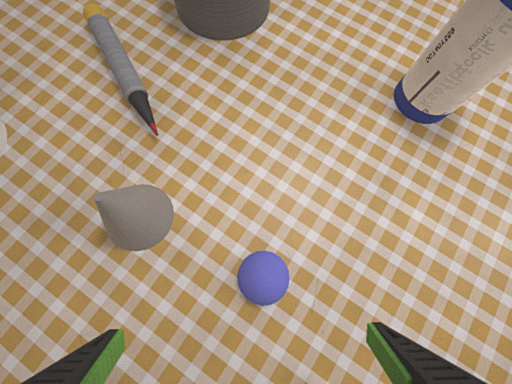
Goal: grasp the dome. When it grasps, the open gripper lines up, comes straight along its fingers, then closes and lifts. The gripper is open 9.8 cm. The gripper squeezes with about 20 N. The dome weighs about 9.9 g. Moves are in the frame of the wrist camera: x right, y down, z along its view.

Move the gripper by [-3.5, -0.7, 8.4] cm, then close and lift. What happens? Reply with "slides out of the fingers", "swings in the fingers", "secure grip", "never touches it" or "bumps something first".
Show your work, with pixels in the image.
Open fingertips: [135, 262] and [270, 260]
Their height above the table: 1.1 cm
Way in: a finger hits the dome at [273, 272].
Answer: bumps something first
